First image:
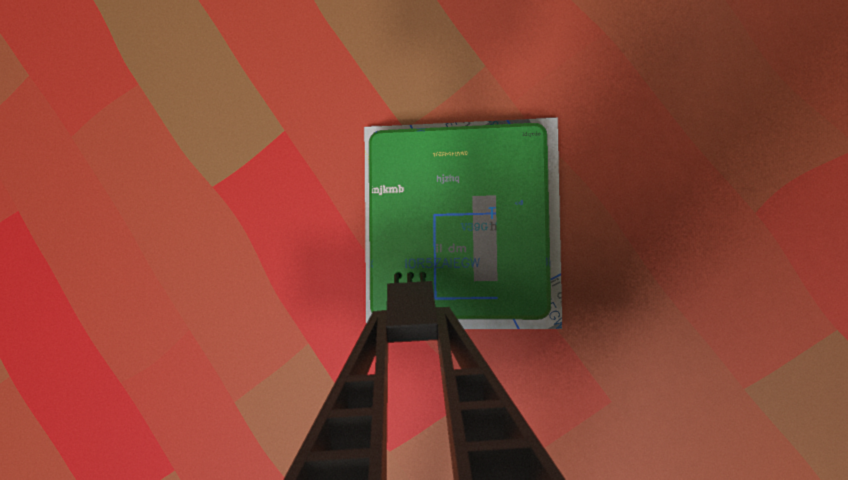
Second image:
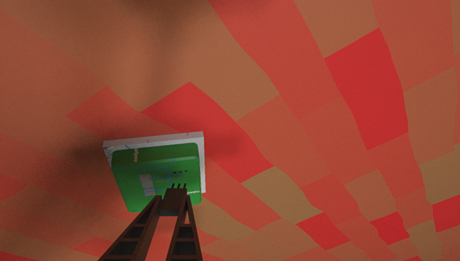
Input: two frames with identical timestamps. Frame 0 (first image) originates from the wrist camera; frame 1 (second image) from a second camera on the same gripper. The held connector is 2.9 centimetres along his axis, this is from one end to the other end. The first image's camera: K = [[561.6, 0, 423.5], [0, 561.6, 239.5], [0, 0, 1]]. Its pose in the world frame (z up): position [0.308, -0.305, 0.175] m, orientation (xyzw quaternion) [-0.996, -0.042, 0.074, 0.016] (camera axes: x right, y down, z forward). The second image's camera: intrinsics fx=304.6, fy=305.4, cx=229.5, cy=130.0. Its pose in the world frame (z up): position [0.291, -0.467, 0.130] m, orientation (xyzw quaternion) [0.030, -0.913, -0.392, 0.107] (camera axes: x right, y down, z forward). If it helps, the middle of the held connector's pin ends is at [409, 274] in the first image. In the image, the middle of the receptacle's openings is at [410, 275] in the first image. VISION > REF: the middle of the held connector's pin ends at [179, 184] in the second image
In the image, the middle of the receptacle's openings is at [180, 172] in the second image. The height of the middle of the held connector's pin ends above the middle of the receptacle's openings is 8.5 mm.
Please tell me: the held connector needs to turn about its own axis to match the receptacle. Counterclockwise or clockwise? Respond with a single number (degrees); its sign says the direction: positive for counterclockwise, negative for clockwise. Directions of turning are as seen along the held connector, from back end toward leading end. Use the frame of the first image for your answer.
0

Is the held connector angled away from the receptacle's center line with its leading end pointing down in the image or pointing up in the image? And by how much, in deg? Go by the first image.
up, 26 degrees

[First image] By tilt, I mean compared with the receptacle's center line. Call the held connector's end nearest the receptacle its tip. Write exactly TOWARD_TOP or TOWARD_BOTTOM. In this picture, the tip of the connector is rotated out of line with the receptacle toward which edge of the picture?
TOWARD_TOP

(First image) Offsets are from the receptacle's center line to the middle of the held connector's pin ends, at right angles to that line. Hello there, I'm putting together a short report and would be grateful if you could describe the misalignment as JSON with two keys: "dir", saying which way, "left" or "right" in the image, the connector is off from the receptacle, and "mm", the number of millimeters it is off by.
{"dir": "right", "mm": 1}

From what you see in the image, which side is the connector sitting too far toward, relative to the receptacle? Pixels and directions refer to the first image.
The right

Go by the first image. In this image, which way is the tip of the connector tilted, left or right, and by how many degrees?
Left, 10 degrees

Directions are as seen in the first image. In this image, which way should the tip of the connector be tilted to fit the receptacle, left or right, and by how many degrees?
Right, 10 degrees

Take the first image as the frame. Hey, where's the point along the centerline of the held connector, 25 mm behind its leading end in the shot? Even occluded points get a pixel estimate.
[411, 325]

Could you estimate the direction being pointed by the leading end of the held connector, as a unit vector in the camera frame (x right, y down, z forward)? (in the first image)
[-0.05, -0.41, 0.91]

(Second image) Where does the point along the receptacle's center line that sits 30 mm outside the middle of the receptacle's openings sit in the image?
[183, 216]

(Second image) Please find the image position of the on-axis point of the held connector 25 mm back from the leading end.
[172, 208]

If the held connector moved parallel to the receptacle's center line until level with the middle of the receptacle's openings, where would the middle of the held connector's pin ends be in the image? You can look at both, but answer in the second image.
[178, 172]

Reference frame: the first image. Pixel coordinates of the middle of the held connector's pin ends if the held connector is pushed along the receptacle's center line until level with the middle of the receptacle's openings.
[414, 274]
